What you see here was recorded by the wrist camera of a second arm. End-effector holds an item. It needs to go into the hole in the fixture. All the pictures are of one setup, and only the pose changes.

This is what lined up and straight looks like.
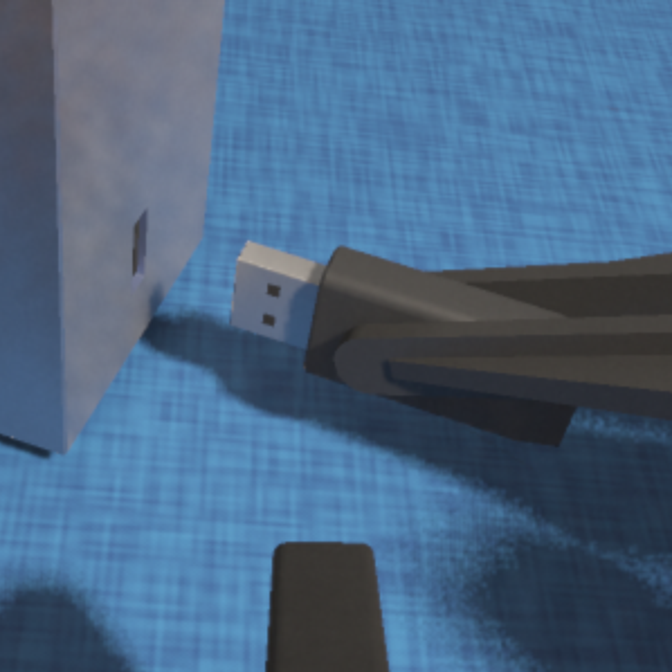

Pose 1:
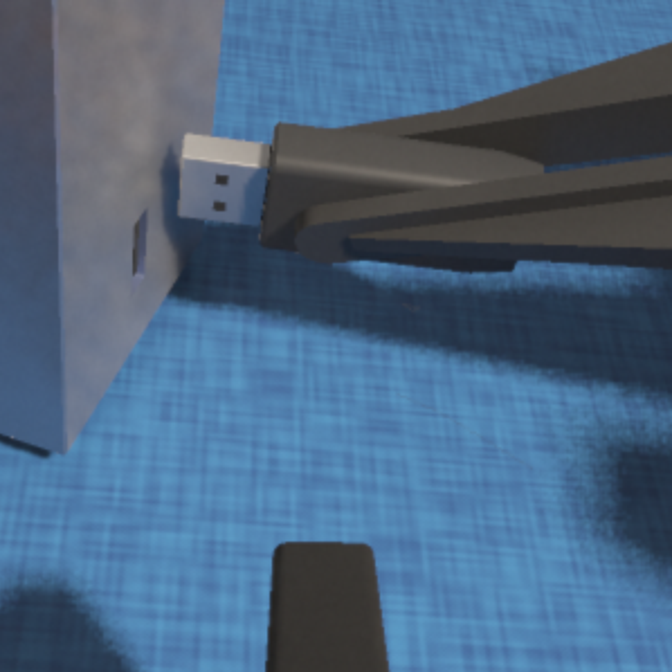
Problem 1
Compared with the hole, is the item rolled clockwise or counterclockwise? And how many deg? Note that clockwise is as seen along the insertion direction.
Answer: Counterclockwise, 13°

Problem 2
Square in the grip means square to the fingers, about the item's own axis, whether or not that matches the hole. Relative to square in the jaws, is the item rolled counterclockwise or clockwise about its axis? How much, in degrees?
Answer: Clockwise, 5°
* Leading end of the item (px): [181, 175]
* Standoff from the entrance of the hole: 2.6 mm

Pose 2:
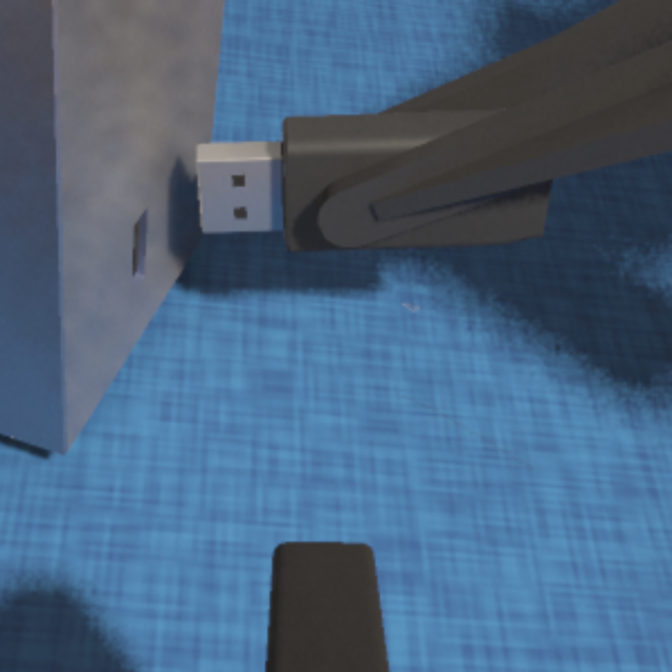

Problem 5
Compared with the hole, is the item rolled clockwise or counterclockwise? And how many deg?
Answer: 0°

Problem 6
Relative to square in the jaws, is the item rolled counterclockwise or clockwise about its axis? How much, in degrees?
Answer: 0°
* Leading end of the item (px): [199, 189]
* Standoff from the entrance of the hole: 4.7 mm

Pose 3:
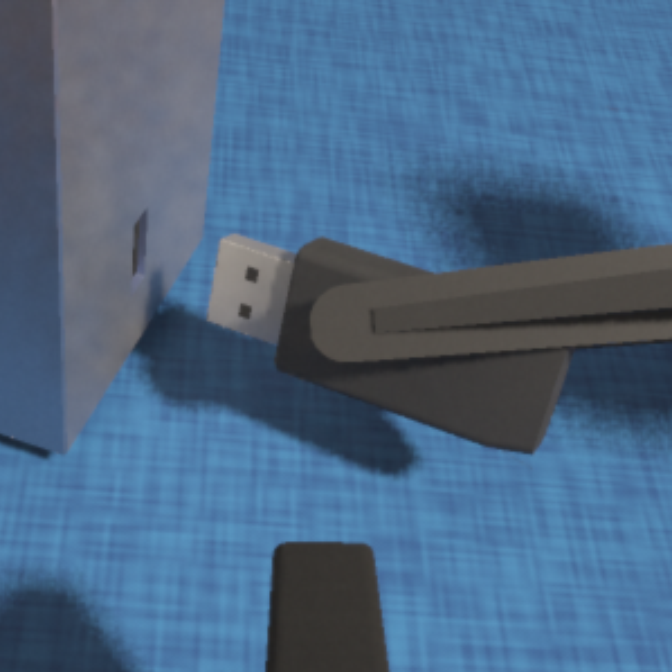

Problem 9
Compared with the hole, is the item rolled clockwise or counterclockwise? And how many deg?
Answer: Clockwise, 21°

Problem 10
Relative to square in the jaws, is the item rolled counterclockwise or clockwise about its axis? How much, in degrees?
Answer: Counterclockwise, 21°
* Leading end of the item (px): [219, 277]
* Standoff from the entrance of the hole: 12.0 mm

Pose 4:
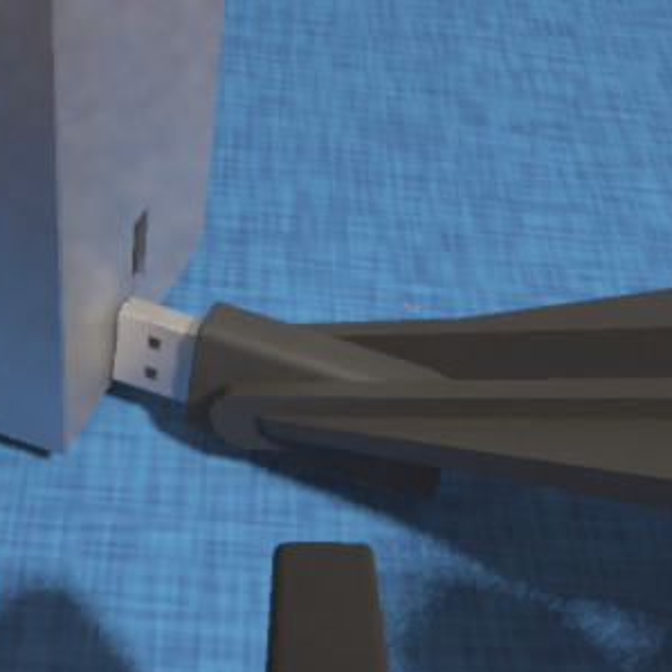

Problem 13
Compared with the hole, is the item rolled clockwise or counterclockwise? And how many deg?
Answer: Clockwise, 7°

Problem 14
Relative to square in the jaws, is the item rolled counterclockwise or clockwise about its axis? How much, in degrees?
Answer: Clockwise, 7°
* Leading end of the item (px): [121, 338]
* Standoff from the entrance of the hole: 0.7 mm

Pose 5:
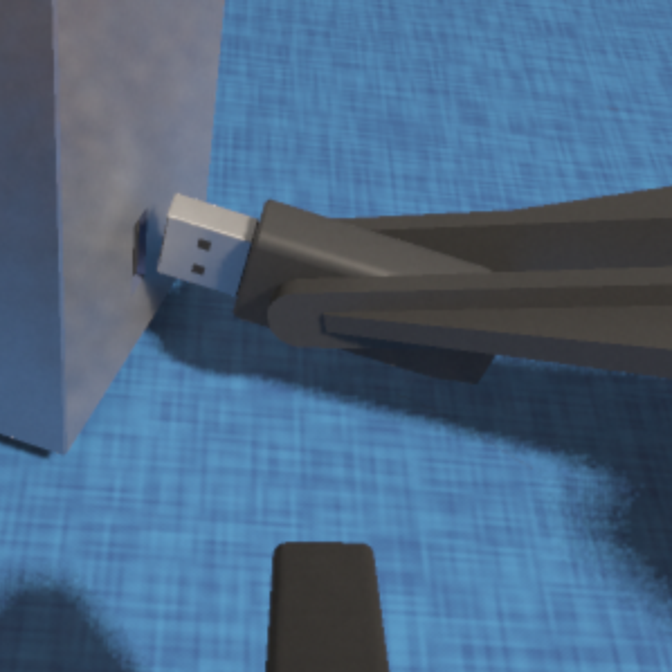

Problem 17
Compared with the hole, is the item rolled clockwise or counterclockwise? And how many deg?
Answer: Counterclockwise, 10°

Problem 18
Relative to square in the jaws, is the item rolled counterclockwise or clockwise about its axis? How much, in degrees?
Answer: Counterclockwise, 10°
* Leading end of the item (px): [165, 233]
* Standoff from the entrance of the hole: 3.1 mm
